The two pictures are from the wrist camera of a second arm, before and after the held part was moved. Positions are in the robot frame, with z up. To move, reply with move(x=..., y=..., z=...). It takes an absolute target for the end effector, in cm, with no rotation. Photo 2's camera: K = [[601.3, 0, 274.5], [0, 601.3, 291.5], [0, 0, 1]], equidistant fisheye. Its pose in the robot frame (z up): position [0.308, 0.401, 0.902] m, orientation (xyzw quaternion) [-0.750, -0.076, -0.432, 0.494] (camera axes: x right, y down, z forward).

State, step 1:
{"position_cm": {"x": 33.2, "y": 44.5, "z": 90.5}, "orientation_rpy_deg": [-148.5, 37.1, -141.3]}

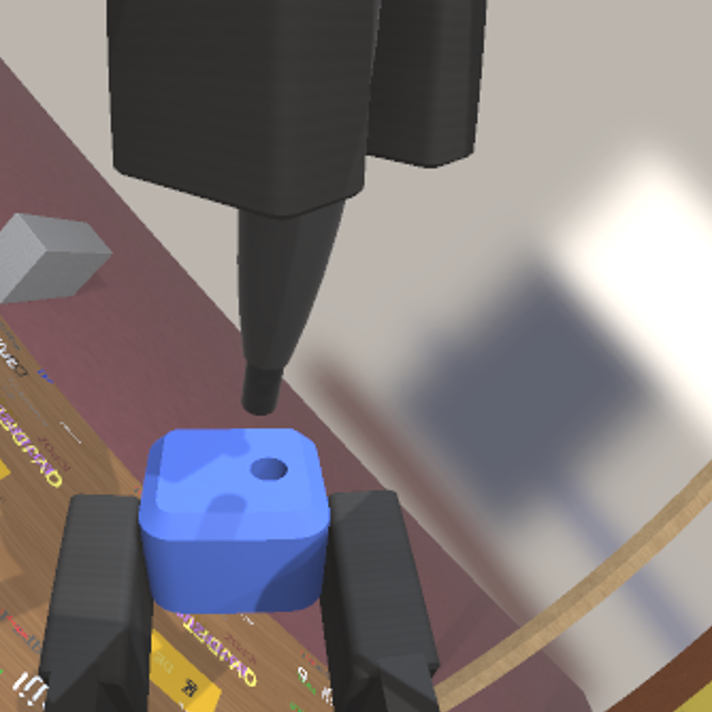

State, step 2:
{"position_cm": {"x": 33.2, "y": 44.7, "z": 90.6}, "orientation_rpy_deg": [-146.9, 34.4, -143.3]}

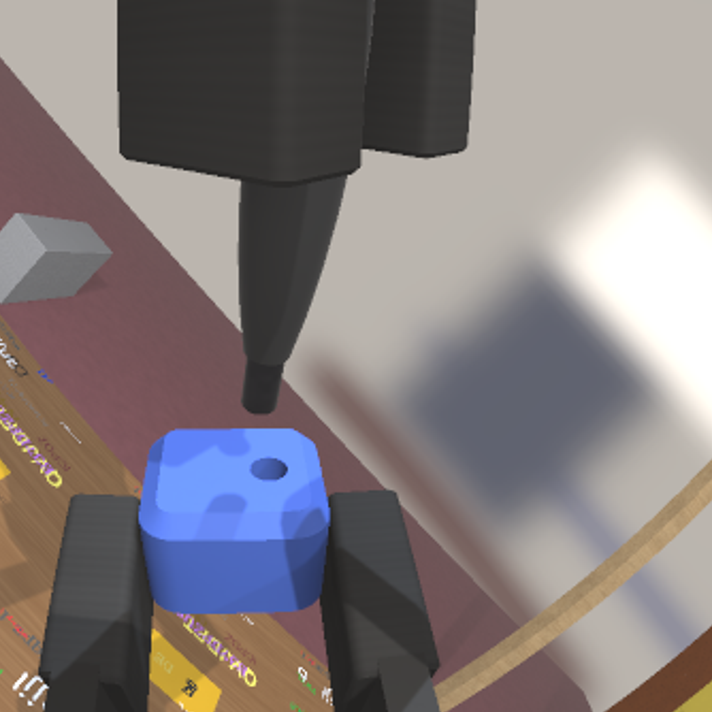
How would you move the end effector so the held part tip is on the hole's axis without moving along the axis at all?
move(x=33.3, y=44.8, z=90.7)
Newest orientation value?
[-146.9, 34.4, -143.3]
